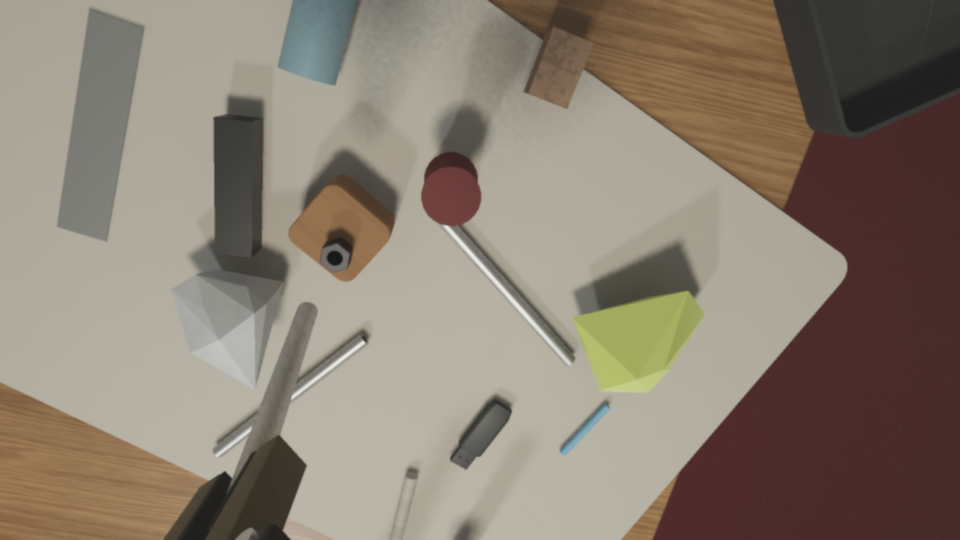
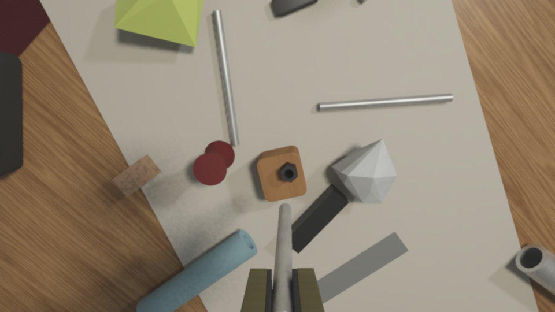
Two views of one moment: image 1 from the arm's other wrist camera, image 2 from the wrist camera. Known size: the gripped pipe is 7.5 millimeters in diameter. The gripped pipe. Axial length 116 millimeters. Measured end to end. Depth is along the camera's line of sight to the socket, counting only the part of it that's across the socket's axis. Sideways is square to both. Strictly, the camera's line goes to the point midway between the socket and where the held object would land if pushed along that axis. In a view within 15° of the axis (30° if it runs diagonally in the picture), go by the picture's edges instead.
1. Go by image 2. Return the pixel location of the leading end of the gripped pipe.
(285, 208)
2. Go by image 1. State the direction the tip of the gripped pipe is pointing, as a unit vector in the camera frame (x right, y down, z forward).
[-0.11, -0.37, 0.92]
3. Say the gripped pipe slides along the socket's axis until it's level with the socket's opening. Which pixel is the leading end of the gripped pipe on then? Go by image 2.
(284, 174)
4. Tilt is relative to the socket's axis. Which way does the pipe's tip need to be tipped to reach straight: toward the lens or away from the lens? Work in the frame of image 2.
Toward the lens, by 5°.
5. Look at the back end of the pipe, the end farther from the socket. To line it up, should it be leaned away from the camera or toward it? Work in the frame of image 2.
Away
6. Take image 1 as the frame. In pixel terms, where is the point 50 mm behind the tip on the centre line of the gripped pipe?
(282, 383)
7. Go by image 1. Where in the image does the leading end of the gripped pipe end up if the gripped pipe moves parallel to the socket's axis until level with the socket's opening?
(340, 253)
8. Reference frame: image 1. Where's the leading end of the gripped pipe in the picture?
(307, 311)
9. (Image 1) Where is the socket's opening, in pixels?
(334, 258)
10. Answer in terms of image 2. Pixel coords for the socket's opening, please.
(288, 174)
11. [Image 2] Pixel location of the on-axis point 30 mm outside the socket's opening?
(289, 185)
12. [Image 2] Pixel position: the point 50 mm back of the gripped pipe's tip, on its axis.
(284, 239)
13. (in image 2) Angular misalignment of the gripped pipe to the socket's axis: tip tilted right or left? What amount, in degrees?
right, 1 degree
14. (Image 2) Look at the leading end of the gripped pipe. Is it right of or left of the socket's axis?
left
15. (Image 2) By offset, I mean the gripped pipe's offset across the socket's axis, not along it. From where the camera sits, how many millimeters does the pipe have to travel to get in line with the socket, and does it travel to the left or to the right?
4 mm, to the right
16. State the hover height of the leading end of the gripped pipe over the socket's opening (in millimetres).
74 mm
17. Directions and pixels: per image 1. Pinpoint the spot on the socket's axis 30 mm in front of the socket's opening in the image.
(322, 278)
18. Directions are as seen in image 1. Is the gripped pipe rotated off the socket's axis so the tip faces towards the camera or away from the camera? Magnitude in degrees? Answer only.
towards, 1 degree
